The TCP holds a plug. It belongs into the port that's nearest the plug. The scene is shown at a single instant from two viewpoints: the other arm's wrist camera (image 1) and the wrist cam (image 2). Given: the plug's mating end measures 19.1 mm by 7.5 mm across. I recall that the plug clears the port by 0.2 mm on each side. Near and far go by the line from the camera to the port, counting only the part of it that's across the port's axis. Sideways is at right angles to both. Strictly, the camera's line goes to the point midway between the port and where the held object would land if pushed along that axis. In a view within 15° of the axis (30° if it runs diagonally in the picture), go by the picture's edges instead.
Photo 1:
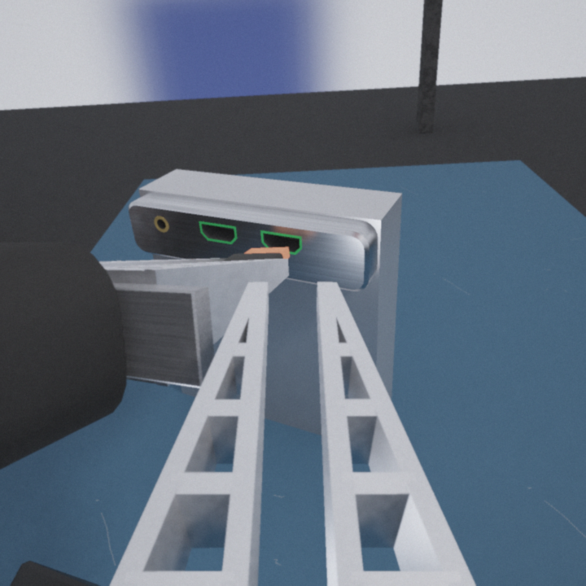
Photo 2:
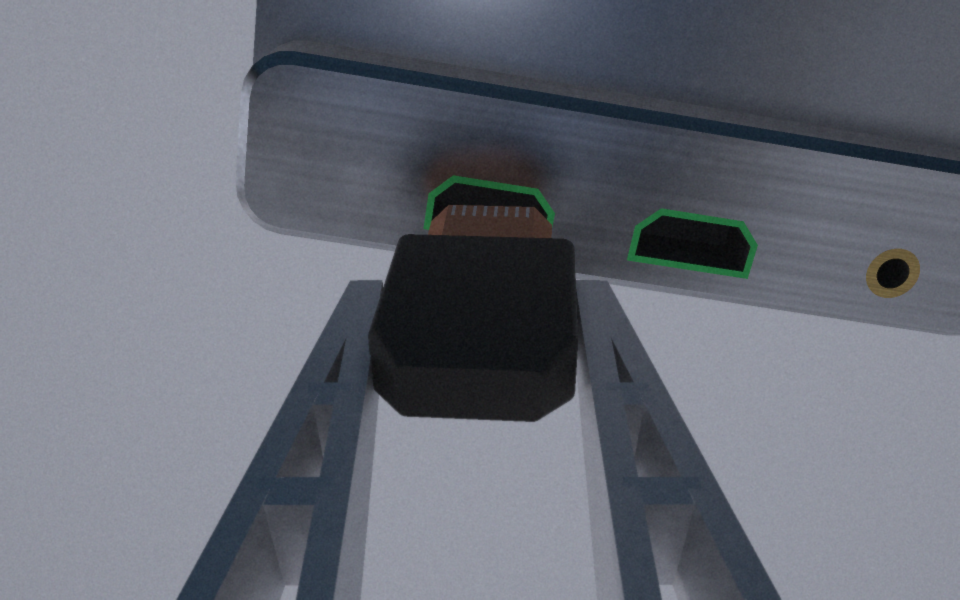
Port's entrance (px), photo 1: [281, 243]
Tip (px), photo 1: [271, 255]
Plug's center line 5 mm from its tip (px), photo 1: [266, 258]
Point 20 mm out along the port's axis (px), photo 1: [261, 261]
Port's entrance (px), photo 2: [490, 210]
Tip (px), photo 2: [491, 226]
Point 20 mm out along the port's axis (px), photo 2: [492, 251]
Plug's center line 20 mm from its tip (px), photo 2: [482, 291]
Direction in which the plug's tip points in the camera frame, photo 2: [0.07, -0.52, 0.85]
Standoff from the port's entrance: 11.3 mm
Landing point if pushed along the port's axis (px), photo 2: [490, 204]
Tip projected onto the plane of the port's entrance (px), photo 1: [282, 245]
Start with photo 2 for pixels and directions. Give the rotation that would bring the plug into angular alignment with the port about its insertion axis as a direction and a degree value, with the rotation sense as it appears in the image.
clockwise 9 deg
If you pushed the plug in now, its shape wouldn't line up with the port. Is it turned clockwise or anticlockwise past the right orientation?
It's turned anticlockwise past it.
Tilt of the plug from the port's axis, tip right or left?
Right
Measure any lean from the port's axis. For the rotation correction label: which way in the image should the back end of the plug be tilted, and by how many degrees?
Right, 5°
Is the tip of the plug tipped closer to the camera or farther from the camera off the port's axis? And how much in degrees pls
8 deg closer
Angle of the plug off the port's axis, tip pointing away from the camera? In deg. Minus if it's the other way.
-8
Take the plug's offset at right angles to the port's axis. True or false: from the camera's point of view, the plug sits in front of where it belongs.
True
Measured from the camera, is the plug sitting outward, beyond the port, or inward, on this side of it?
Inward
